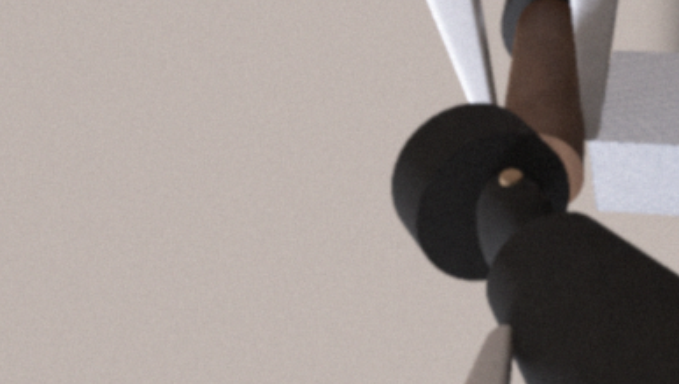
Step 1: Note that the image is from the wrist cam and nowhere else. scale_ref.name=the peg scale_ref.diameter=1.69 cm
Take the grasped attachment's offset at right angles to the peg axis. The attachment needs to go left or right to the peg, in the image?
Right

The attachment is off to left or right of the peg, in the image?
Left

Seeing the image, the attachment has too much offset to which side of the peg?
The left

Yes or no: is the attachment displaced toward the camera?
Yes

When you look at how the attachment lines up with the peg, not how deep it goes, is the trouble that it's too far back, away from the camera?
No

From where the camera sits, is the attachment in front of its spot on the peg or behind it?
in front

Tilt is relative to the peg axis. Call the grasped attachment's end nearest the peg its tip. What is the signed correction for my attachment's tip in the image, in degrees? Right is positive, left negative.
30°
